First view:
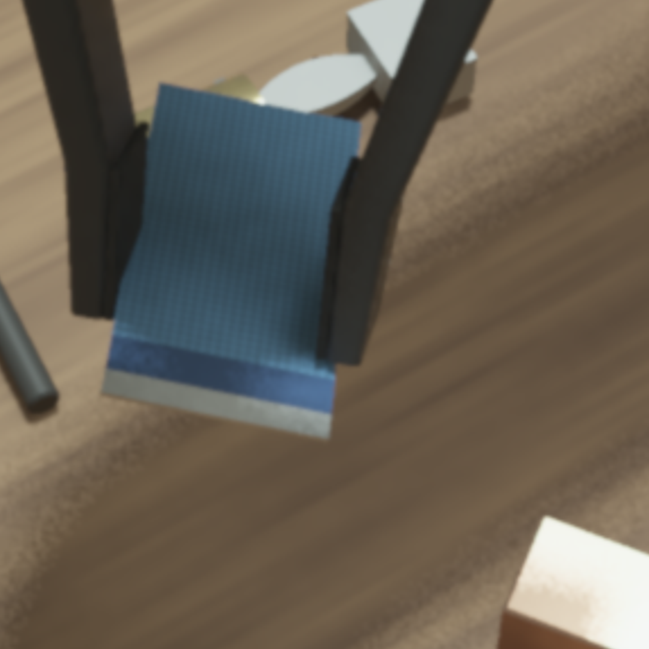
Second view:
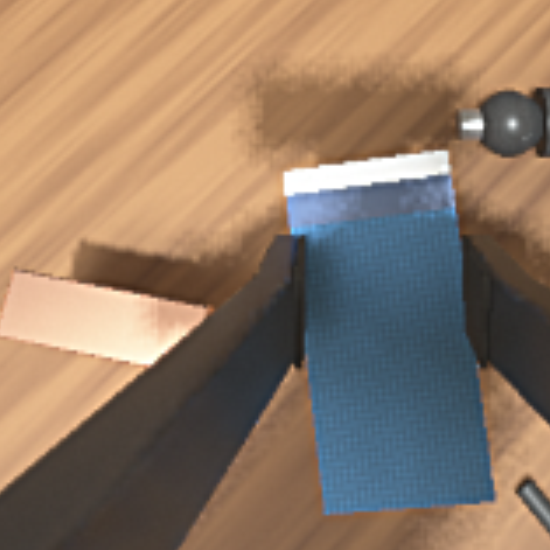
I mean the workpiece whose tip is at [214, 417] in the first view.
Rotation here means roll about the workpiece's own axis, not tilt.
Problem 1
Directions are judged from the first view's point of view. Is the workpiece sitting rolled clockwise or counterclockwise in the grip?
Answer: clockwise
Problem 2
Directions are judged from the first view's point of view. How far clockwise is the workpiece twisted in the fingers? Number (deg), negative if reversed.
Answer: 10
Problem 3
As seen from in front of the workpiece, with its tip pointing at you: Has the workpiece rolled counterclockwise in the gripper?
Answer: no
